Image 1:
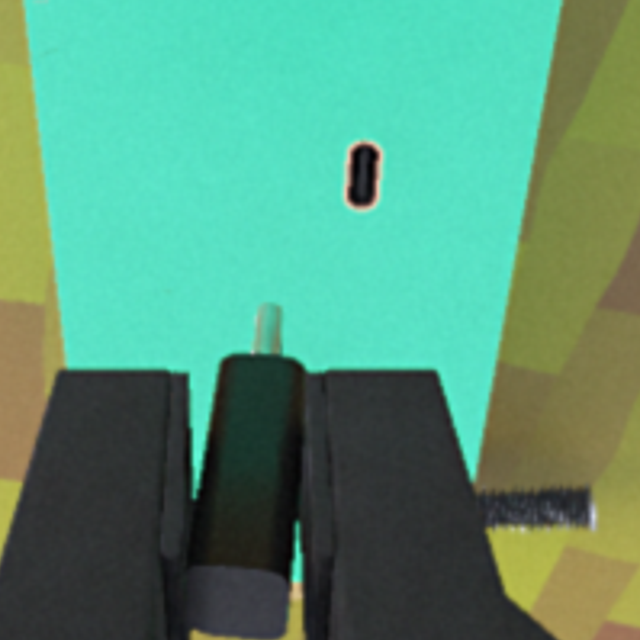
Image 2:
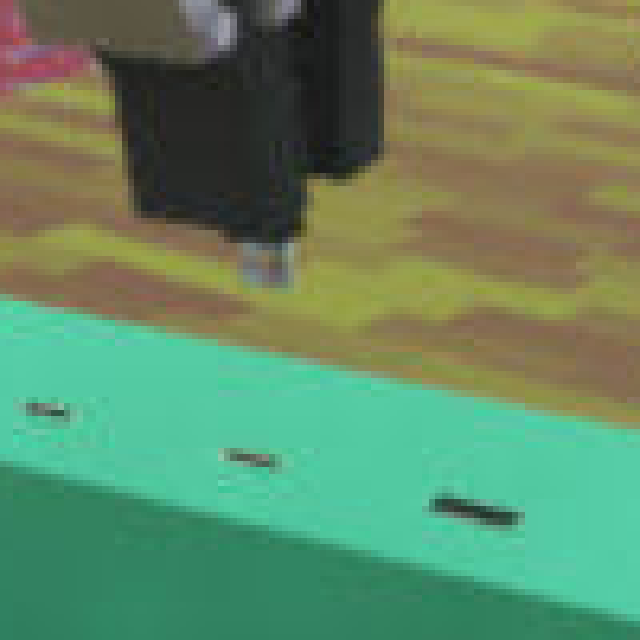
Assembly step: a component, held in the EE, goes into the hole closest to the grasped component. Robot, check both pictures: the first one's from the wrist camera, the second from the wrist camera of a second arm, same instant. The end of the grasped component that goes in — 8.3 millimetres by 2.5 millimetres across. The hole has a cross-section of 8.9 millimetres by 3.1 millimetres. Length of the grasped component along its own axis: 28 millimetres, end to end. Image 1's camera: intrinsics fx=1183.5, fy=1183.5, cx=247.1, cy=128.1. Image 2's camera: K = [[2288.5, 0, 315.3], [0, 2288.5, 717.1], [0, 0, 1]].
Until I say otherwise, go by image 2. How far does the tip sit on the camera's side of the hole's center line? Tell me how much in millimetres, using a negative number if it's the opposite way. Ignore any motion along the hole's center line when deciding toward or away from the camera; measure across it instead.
-8.1

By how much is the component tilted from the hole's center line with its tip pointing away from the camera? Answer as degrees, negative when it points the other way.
-3

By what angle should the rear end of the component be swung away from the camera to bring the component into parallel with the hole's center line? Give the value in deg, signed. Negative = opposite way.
-3
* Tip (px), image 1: (270, 330)
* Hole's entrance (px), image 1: (363, 176)
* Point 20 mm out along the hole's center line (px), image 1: (360, 304)
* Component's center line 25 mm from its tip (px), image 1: (240, 571)
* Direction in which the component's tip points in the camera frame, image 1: [0.11, -0.62, 0.77]
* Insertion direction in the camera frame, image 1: [0.09, -0.58, 0.81]
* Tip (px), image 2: (266, 286)
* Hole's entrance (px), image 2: (250, 459)
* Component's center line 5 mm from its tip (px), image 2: (264, 250)
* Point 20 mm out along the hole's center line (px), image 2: (246, 323)
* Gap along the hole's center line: 22.3 mm
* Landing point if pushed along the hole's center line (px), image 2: (270, 435)
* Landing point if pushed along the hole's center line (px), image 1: (285, 185)
